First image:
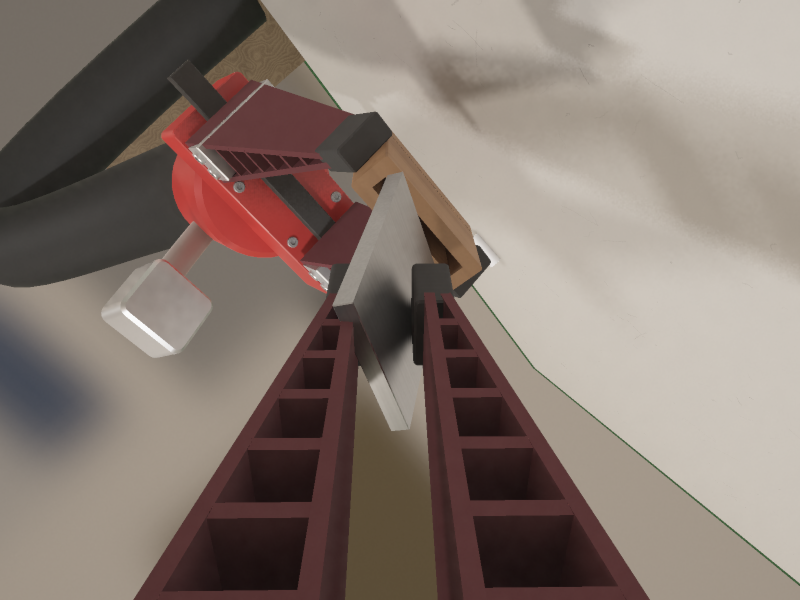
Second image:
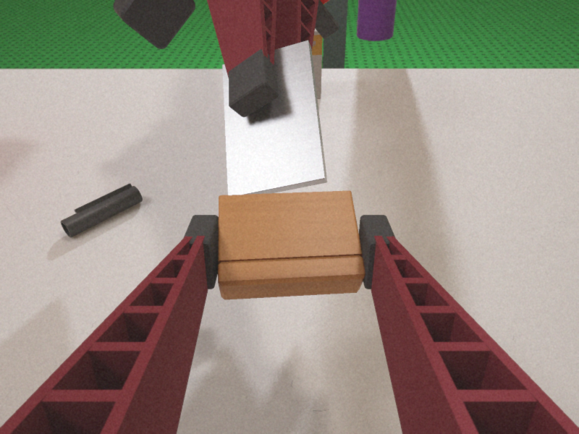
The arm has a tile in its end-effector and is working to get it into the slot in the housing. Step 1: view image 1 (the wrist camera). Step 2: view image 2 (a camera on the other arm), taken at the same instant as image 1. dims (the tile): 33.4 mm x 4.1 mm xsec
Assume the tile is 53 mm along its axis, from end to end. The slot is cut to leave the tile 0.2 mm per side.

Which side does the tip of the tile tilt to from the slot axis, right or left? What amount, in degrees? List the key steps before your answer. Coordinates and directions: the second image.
Tip at (277, 190)
30 mm back along its center line: (270, 111)
If it were straight, that would be at (272, 122)
The difference has a component of 0.4 px left
At about 2.79 px/mm, that's 0.4 / 2.79 = 0.1 mm
Its rear end leans asin(0.1 / 30) = 0° that way
Final answer: 0 degrees

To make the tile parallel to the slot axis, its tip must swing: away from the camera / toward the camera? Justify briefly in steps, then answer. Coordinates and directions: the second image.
Tip at (277, 190)
30 mm back along its center line: (270, 111)
If it were straight, that would be at (272, 122)
The difference has a component of 13.2 px toward the camera
At about 1.97 px/mm, that's 13.2 / 1.97 = 6.7 mm
Its rear end leans asin(6.7 / 30) = 13° that way, so its tip points away from the camera
Final answer: Toward

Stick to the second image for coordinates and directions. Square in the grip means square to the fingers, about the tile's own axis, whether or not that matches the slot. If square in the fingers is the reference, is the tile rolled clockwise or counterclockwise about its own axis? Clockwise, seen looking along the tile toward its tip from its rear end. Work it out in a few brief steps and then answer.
Across its tip, its midline runs from (230, 199) to (326, 180)
Square in the fingers, that would run from (239, 203) to (319, 175)
So it's rolled about 19° counterclockwise
Final answer: Counterclockwise

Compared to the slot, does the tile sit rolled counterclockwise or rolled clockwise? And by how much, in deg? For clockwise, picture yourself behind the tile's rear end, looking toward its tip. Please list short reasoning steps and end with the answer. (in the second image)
Across its tip, its midline runs from (230, 199) to (326, 180)
Matched to the slot, that would run from (226, 193) to (326, 187)
So it's rolled about 21° clockwise
Final answer: Clockwise, 21 degrees
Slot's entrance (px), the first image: (419, 228)
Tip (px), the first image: (415, 230)
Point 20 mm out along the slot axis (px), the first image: (422, 262)
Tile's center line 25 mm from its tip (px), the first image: (398, 286)
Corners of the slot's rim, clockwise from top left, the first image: (372, 187), (385, 177), (462, 267), (450, 276)
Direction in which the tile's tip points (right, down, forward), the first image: [0.17, -0.60, 0.78]
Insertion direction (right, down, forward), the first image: [-0.02, -0.50, 0.86]
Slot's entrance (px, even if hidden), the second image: (285, 203)
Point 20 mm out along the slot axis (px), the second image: (281, 155)
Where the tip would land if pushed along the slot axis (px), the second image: (278, 204)
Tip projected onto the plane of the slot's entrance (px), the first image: (414, 222)
